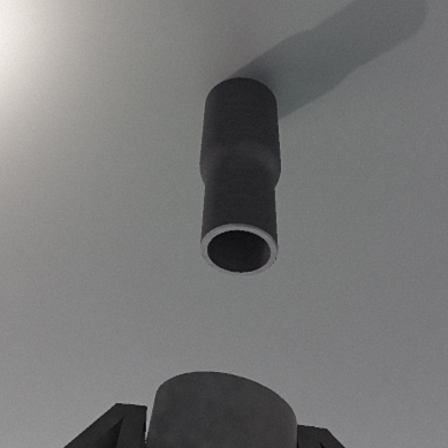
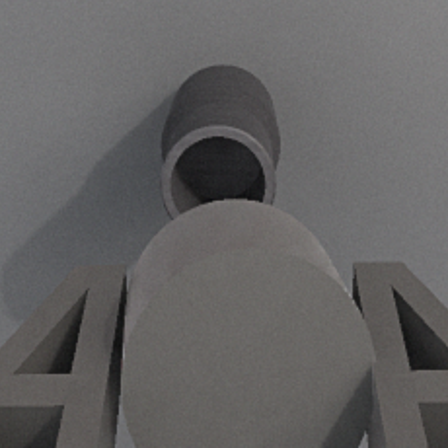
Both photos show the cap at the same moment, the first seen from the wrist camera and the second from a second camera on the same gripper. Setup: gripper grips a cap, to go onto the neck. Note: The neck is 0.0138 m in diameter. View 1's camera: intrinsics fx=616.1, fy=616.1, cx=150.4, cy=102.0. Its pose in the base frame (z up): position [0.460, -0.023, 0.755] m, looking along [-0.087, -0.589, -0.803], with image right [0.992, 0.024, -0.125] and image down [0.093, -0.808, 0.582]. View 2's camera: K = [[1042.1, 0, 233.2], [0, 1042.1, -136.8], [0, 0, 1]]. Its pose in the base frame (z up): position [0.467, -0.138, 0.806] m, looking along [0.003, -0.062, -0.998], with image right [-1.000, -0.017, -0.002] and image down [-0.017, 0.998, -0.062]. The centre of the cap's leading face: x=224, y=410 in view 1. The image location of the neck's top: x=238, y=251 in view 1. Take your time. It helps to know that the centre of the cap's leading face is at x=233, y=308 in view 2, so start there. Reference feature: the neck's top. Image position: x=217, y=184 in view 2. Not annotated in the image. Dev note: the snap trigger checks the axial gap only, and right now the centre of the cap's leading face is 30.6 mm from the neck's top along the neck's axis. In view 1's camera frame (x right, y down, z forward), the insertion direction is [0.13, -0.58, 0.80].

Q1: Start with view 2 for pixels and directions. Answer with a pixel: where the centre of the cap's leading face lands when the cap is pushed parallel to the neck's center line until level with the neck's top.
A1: x=233, y=213
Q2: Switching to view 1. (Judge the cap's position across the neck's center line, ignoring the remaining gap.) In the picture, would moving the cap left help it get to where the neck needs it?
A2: No
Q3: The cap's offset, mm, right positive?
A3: -2 mm
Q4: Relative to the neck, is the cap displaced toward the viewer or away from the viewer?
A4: Toward the viewer
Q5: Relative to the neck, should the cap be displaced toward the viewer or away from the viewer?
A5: Away from the viewer
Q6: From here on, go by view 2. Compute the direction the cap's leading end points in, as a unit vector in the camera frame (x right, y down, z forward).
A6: [-0.08, 0.08, 0.99]
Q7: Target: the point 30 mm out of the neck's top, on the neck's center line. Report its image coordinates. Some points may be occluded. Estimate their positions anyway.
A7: x=212, y=267
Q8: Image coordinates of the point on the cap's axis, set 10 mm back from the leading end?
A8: x=243, y=352
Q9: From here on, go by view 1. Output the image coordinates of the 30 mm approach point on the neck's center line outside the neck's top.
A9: x=236, y=420
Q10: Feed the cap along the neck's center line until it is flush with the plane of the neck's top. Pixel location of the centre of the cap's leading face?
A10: x=229, y=238
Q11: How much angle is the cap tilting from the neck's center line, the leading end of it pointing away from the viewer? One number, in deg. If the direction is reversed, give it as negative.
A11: -1
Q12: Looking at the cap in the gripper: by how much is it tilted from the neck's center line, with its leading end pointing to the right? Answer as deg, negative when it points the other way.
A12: +5
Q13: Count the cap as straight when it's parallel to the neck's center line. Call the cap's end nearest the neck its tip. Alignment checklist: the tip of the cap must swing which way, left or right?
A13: left
